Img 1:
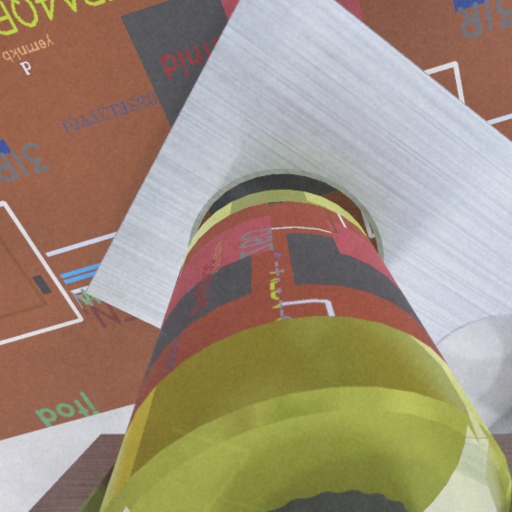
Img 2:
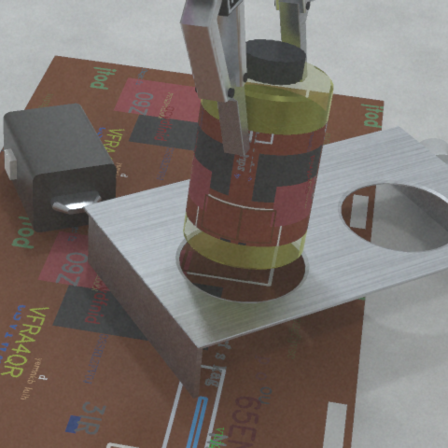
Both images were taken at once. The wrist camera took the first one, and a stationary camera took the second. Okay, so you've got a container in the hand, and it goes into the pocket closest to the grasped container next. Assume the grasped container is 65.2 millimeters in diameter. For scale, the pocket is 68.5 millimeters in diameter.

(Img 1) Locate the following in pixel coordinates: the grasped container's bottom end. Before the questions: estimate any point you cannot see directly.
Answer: [283, 279]

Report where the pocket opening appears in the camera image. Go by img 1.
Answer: [287, 264]

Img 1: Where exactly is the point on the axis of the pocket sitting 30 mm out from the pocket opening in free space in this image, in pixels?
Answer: [279, 306]

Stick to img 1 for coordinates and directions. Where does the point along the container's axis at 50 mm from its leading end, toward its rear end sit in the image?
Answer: [295, 372]

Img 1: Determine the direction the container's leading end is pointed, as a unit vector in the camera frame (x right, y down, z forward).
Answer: [-0.22, -0.40, 0.89]

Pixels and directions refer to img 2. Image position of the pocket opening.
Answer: [242, 260]

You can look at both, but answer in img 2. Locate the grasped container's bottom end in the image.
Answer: [243, 240]

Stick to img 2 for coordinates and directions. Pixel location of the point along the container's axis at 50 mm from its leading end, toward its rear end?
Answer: [256, 156]

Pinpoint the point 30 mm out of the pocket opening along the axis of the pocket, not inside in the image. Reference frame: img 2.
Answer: [247, 215]

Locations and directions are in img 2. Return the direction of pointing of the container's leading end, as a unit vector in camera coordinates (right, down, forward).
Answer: [-0.12, 0.89, 0.45]

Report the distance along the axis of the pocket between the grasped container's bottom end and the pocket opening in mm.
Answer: 13.4 mm

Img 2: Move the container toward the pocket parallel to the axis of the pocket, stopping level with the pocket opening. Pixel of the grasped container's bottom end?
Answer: [240, 260]

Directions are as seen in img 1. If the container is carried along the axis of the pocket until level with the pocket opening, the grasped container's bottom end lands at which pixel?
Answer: [286, 262]

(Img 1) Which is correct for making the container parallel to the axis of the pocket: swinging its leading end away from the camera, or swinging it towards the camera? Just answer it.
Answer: towards

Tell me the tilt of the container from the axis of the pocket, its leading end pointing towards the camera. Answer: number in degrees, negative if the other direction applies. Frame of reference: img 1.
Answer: -2

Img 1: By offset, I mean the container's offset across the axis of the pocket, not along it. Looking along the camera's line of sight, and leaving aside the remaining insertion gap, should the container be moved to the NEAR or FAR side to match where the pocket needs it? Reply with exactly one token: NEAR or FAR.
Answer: FAR

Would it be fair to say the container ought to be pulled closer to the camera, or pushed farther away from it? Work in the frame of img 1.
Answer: pushed

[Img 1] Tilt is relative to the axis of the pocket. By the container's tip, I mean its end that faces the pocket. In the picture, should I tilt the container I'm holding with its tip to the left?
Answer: No

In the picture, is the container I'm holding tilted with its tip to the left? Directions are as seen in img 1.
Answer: Yes
